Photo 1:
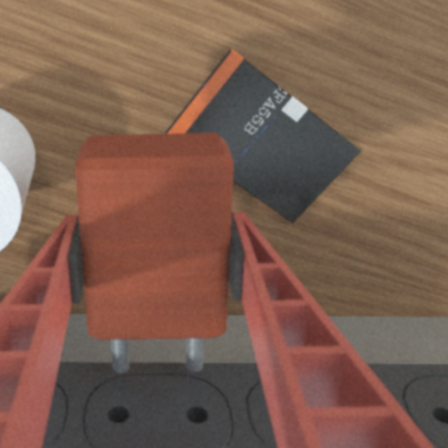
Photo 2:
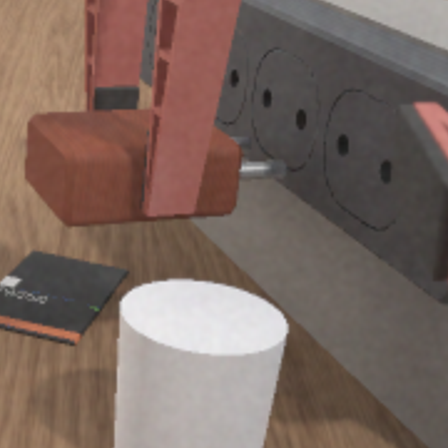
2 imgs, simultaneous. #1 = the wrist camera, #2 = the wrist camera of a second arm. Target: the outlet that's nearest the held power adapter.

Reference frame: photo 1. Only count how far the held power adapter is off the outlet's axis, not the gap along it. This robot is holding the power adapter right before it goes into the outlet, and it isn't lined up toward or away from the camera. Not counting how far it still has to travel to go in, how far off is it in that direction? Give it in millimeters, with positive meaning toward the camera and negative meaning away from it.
-12.9 mm
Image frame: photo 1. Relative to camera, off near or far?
Far
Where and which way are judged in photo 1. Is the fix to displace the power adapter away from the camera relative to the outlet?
No
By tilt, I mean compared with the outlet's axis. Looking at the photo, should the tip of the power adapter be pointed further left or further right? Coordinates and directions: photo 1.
It should be pointed further left.
